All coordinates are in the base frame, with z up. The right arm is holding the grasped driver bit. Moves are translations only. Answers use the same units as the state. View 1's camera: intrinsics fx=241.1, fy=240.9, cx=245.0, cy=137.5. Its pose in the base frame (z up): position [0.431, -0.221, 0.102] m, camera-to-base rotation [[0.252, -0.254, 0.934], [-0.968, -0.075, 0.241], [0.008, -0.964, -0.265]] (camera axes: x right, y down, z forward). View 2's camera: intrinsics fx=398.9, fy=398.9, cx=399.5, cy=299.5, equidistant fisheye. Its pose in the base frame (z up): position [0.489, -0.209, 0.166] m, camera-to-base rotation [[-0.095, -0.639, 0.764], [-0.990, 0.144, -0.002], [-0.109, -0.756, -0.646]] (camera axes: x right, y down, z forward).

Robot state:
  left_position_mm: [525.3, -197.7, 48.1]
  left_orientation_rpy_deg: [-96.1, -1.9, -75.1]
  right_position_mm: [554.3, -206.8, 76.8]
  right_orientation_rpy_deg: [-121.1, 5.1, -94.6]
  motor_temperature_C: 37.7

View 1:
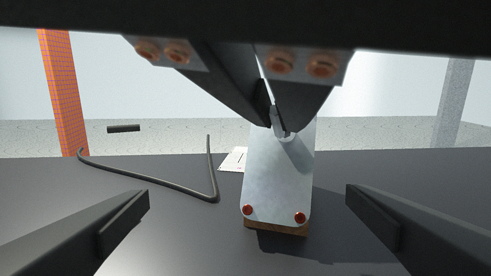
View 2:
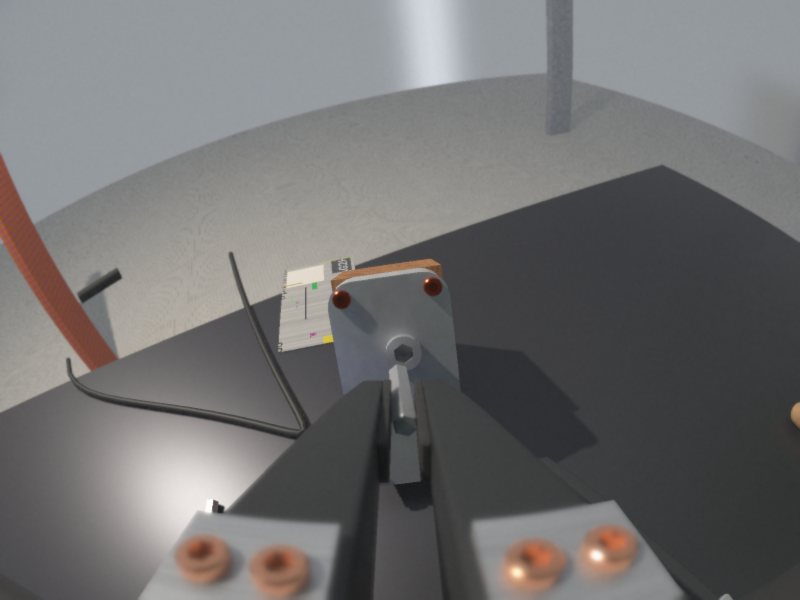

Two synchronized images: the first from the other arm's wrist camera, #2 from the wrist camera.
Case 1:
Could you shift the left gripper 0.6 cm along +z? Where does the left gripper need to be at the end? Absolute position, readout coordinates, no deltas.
[525.3, -197.7, 54.1]
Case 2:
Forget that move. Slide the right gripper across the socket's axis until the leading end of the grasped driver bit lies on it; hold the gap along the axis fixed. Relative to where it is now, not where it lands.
[1.8, -2.4, 3.0]
